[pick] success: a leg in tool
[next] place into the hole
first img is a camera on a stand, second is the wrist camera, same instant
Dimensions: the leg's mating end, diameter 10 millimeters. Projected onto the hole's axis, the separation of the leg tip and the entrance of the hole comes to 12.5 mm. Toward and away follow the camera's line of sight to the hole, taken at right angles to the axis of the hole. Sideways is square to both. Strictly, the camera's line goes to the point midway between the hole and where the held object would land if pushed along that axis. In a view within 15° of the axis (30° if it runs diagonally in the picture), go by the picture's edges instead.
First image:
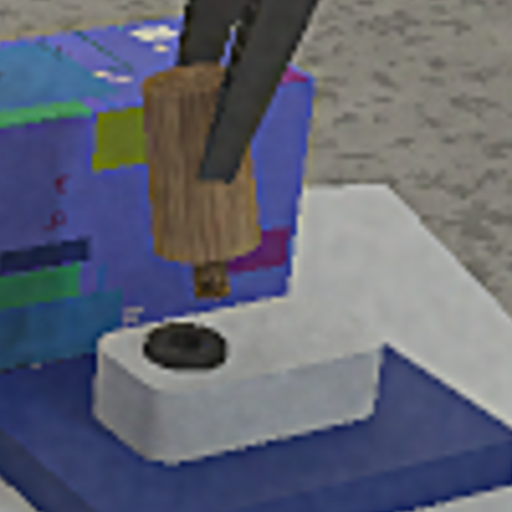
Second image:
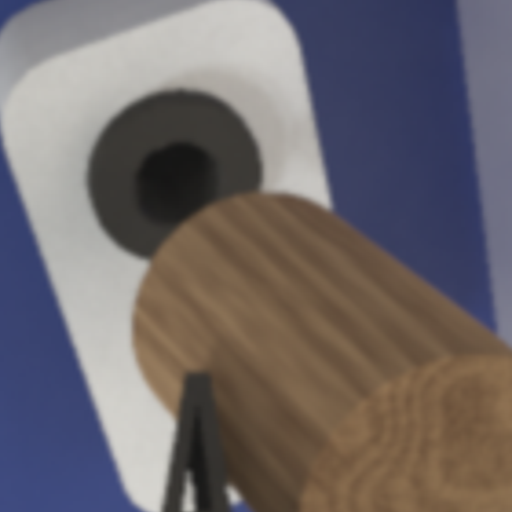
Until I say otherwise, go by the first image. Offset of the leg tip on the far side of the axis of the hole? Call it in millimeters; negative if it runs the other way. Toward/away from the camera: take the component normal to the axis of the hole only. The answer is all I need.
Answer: 4.0
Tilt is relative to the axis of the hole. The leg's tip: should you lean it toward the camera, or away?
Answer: away
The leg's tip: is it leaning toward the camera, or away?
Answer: toward
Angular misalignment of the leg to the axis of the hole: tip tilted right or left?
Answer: right
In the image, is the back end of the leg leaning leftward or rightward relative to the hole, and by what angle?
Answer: Leftward, 10.8°
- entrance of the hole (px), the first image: [186, 340]
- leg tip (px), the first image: [211, 294]
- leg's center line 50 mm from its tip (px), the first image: [195, 115]
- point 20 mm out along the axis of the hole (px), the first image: [193, 273]
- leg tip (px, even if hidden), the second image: [210, 275]
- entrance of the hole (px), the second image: [177, 185]
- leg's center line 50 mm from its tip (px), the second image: [392, 449]
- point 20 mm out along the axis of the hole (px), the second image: [210, 257]
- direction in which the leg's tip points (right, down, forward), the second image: [-0.21, -0.44, 0.87]
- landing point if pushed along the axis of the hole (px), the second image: [190, 230]
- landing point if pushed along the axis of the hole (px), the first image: [207, 335]
